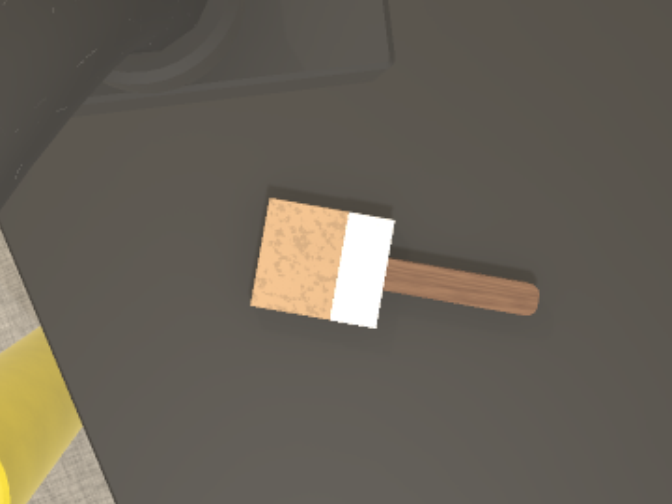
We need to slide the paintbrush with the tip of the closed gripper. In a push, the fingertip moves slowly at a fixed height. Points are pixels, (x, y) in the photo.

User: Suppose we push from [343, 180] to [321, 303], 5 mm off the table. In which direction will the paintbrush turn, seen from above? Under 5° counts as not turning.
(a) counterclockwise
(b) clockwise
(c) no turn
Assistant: a
